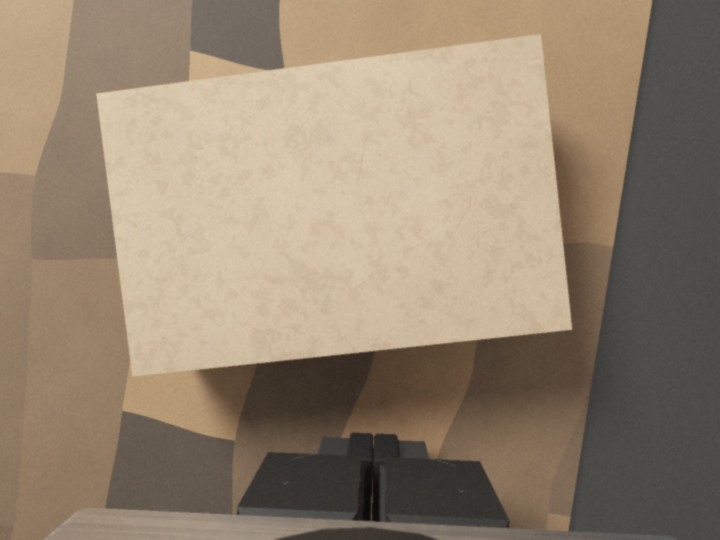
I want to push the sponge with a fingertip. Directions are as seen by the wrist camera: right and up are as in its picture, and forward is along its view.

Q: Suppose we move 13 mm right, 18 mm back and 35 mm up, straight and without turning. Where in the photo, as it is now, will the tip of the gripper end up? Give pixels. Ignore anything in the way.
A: (428, 360)

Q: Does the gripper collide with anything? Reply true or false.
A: true
